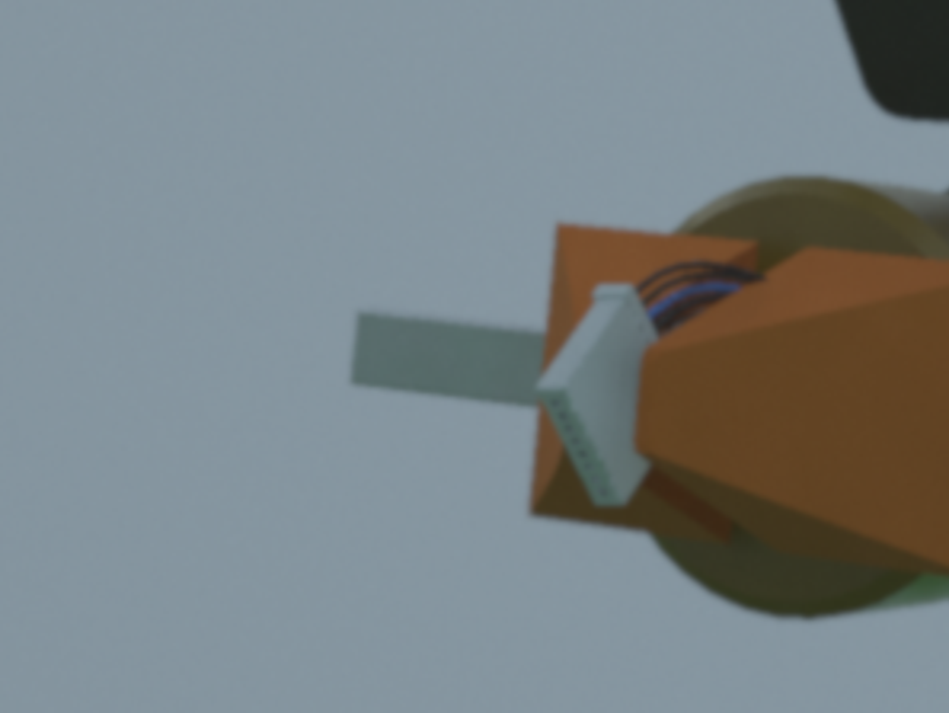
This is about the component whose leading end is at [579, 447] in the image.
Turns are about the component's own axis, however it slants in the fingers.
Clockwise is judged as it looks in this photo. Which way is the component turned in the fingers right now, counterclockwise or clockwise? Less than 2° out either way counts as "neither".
Counterclockwise

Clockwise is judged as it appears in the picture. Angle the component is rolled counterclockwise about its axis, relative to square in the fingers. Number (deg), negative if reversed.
9

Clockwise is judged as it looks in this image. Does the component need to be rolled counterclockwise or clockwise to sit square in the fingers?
Clockwise

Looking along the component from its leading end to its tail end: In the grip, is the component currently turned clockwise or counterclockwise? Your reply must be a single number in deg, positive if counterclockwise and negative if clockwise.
9

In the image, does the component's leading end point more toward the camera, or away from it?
Toward
